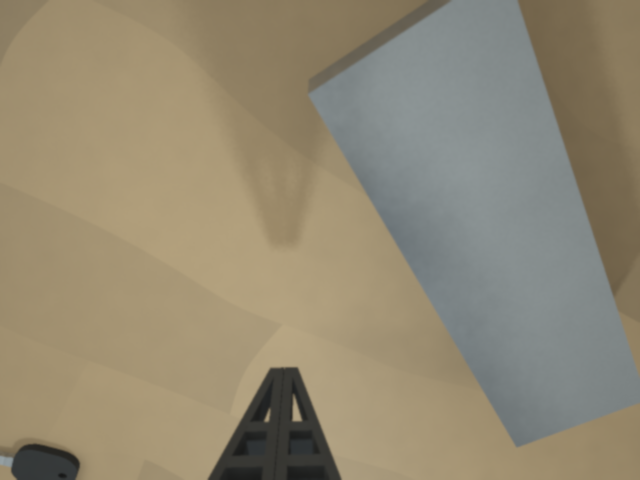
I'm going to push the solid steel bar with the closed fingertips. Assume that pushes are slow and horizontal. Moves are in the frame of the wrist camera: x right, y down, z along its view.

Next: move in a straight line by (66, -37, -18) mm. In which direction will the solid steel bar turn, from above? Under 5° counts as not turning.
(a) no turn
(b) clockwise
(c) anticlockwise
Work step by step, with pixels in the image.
The push goes from (284, 374) to (522, 261).
In the image, it goes mostly right.
The center of mass is at (490, 252). Projected to the push's height, it's at (505, 270).
The push's line passes through the center of mass.
Pushing right, through the center of mass, slides it with almost no turn.
Answer: a

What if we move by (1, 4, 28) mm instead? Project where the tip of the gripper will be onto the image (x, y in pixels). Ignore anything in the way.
(292, 360)
